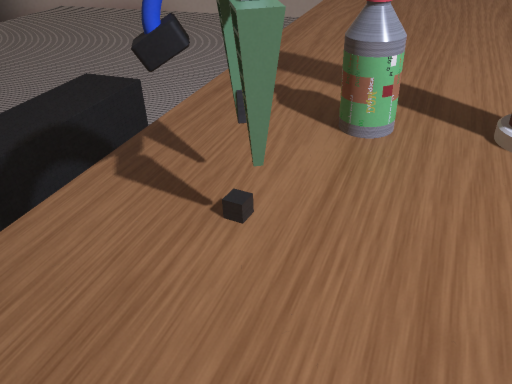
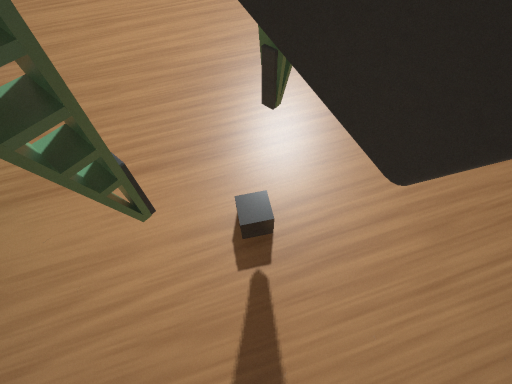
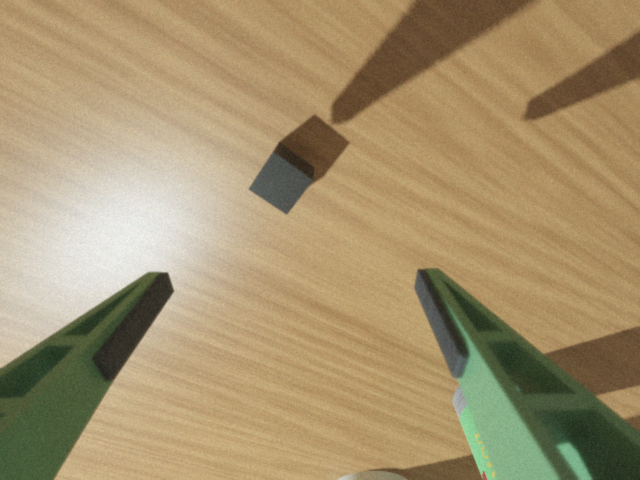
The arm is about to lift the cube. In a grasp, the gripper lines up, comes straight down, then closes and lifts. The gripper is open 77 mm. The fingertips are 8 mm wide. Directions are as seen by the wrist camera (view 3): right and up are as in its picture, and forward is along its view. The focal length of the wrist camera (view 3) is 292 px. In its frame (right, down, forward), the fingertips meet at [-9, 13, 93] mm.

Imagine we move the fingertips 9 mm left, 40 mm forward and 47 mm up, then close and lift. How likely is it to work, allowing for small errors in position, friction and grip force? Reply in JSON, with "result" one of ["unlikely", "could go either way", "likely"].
{"result": "could go either way"}

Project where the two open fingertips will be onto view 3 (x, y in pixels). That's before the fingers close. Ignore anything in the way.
[196, 166] and [365, 163]

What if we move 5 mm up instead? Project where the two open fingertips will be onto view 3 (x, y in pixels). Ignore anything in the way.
[172, 266] and [415, 263]

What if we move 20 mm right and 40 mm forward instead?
[259, 268] and [429, 266]

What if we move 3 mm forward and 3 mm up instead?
[176, 272] and [412, 269]

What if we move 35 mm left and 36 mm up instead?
[61, 169] and [303, 164]

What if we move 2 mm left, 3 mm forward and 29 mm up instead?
[170, 190] and [405, 186]

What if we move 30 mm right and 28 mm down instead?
[265, 368] and [509, 366]

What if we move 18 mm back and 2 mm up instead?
[137, 283] and [437, 280]

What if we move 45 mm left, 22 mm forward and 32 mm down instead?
[87, 354] and [282, 353]
